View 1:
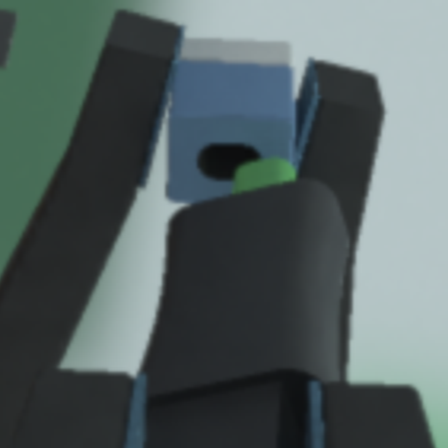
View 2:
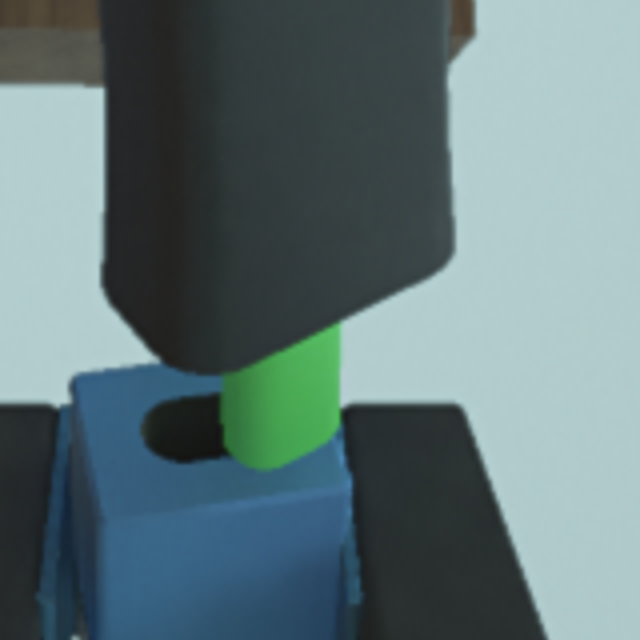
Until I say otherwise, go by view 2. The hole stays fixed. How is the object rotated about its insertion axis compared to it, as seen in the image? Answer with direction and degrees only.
counterclockwise 20 degrees

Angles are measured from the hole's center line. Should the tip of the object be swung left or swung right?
It should be swung left.

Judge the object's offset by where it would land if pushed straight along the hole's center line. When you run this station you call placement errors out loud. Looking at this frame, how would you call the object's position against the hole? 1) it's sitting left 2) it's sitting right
2

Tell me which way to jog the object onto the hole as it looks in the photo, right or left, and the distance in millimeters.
Left, 4.9 millimeters

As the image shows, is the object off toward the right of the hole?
Yes
